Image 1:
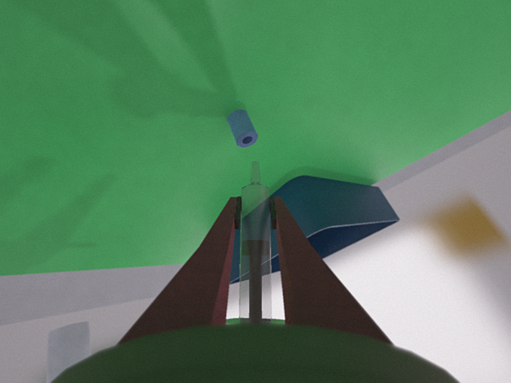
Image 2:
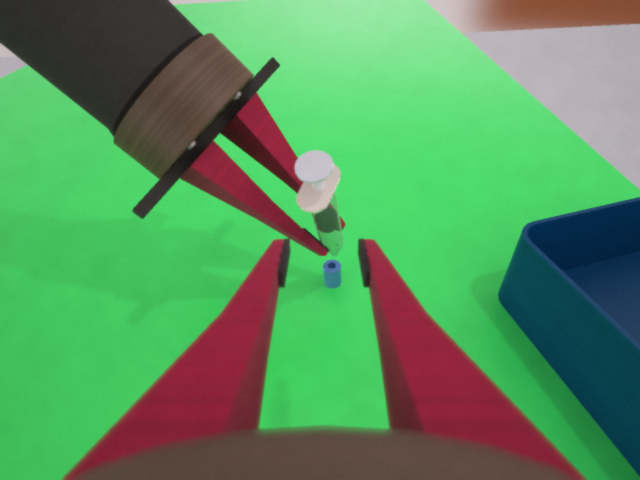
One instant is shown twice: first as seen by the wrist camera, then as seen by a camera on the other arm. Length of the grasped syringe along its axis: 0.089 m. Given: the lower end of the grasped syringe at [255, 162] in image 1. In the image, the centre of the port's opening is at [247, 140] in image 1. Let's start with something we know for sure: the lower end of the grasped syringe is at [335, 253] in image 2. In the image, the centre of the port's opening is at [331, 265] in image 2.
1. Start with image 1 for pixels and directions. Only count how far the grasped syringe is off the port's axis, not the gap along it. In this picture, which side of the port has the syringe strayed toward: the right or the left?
It has strayed toward the left.
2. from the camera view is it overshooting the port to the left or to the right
to the left
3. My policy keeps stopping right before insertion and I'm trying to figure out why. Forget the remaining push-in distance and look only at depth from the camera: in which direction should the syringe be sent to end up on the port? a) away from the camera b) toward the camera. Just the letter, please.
b
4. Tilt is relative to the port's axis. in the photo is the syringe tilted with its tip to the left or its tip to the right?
right
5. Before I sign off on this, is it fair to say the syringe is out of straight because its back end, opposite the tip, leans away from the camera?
Yes
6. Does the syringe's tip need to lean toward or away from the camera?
It needs to lean away from the camera.
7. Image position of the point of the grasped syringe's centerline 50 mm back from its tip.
[255, 264]
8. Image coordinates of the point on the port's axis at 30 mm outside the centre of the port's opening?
[268, 188]
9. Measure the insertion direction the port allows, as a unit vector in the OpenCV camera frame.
[-0.34, -0.84, 0.41]
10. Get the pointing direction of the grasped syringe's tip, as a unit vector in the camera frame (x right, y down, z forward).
[0.00, -0.95, 0.31]
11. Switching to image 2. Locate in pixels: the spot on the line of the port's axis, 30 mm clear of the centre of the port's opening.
[330, 230]
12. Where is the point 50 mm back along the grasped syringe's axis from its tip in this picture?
[325, 213]
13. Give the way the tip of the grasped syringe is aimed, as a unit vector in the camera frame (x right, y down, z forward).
[0.13, 0.47, 0.87]
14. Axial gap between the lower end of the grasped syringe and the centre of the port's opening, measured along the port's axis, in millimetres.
12.6 mm
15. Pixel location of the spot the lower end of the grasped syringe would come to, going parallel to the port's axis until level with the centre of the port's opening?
[335, 267]
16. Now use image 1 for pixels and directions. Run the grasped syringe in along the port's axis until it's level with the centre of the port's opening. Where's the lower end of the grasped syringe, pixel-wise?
[247, 143]
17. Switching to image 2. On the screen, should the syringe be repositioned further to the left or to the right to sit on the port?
It should be repositioned further to the left.
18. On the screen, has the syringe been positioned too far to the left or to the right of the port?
It has been positioned too far to the right.
